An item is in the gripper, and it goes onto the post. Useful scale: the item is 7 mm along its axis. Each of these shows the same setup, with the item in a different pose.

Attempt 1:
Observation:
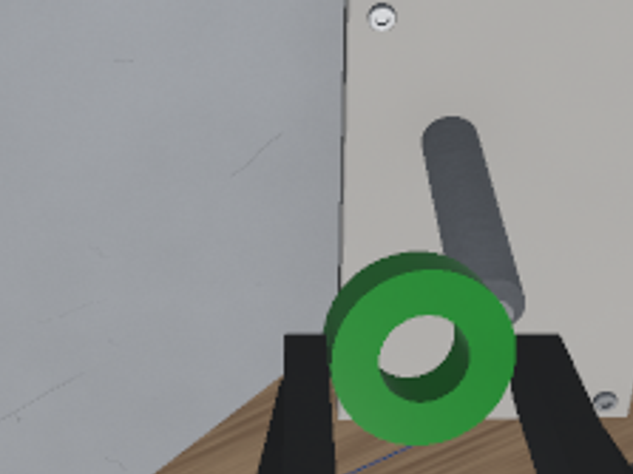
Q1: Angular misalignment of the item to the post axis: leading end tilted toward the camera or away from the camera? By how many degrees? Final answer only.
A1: 17° away

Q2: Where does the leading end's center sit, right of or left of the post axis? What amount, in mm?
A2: 10.9 mm left

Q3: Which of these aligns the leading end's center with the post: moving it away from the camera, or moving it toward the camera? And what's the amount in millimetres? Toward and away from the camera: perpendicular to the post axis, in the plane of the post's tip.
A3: 7.5 mm away
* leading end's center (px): (410, 336)

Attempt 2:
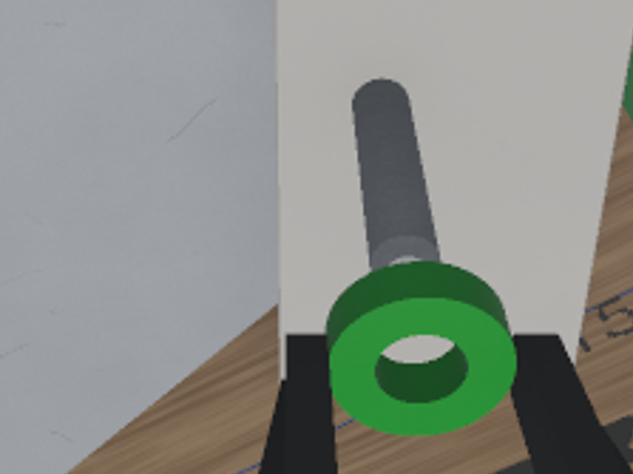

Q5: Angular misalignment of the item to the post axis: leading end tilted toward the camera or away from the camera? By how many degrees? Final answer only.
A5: 0°

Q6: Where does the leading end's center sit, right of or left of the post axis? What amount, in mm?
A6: 0.0 mm

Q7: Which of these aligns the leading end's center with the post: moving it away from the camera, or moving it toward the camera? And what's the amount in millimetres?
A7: 0.0 mm
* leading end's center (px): (415, 330)

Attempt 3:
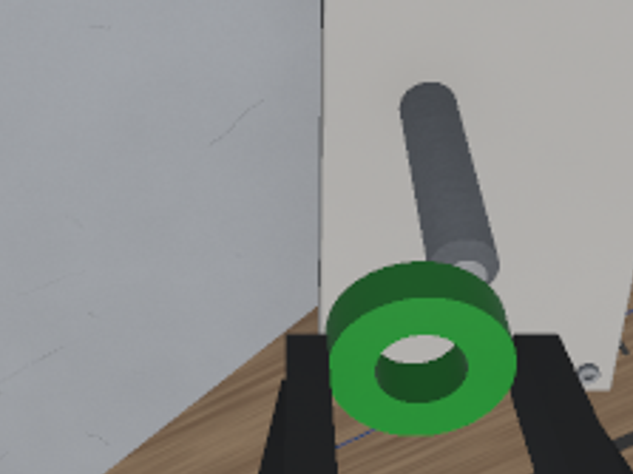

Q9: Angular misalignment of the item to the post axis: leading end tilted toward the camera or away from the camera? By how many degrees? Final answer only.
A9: 0°

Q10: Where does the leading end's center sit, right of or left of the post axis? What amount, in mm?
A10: 7.7 mm left

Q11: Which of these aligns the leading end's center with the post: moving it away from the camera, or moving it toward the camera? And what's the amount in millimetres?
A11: 2.1 mm away
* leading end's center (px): (415, 330)

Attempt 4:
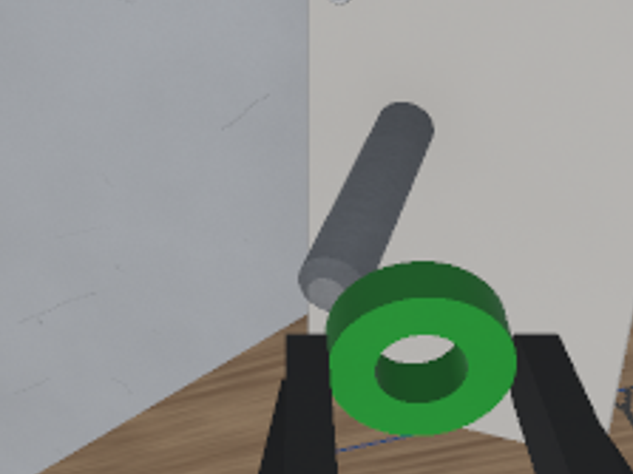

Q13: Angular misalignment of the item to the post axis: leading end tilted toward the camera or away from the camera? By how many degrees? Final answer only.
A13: 5° away

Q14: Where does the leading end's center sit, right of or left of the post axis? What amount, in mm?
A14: 12.2 mm right

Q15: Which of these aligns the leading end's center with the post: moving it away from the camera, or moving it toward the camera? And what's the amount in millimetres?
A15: 5.6 mm away
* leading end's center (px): (415, 330)

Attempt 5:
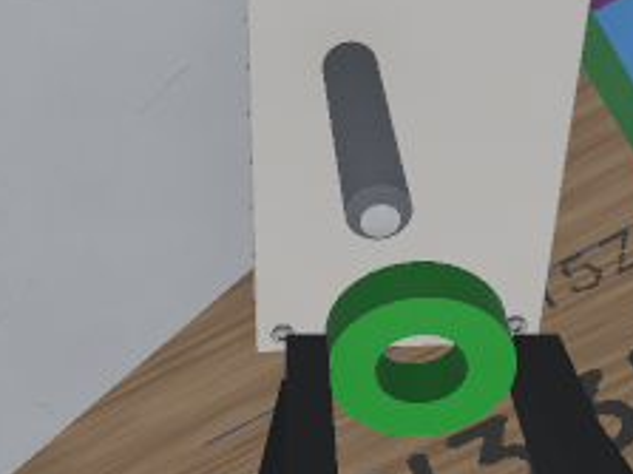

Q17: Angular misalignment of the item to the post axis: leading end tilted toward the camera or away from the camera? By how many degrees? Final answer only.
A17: 1° away

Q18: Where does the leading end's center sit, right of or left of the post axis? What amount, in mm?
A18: 1.6 mm right

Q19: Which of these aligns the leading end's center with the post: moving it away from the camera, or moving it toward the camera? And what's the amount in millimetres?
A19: 2.3 mm toward
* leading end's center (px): (415, 330)

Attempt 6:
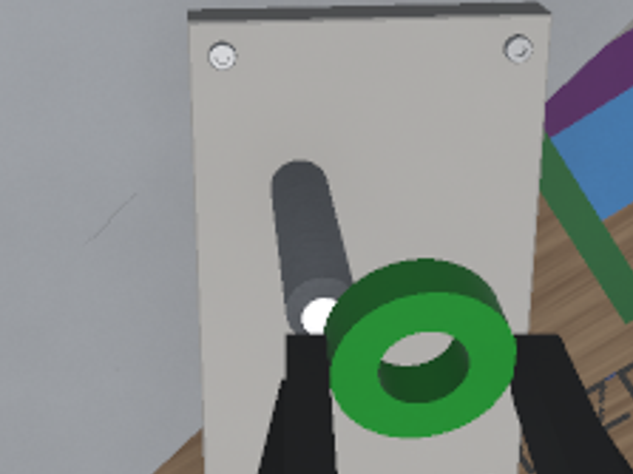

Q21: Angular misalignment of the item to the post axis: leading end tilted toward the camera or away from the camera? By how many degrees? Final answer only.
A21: 10° toward

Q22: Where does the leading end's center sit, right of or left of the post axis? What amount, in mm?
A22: 10.5 mm right
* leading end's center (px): (412, 331)

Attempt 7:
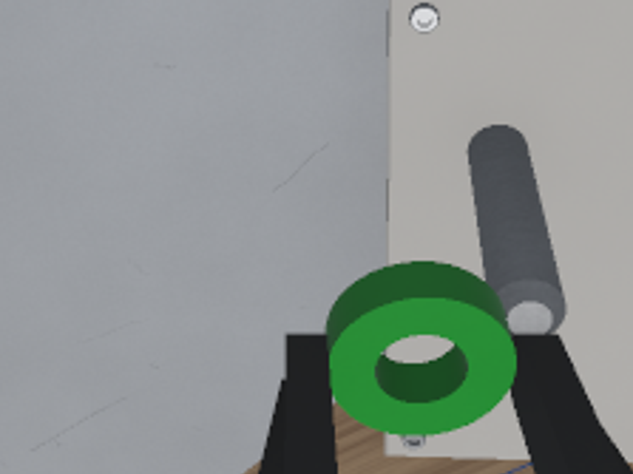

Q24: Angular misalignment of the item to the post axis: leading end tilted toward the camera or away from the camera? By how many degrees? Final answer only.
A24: 5° toward

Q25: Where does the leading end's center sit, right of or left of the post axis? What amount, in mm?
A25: 14.3 mm left
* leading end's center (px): (415, 330)

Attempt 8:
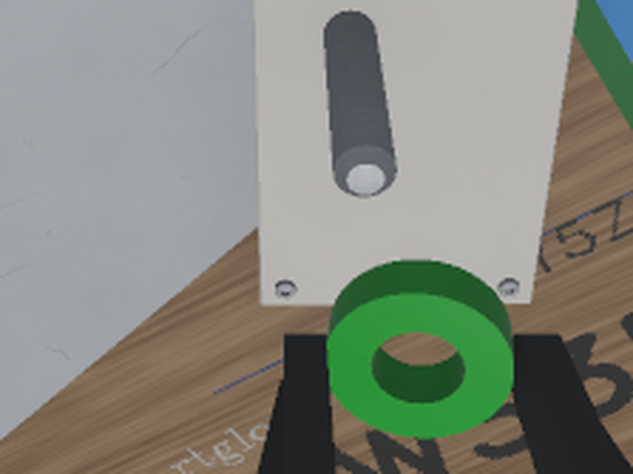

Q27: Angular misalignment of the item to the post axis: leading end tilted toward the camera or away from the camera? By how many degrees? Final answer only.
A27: 5° away

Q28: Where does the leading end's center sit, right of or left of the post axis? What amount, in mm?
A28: 4.6 mm right

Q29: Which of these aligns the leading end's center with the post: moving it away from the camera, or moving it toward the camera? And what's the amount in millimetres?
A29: 1.1 mm toward
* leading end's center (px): (419, 331)
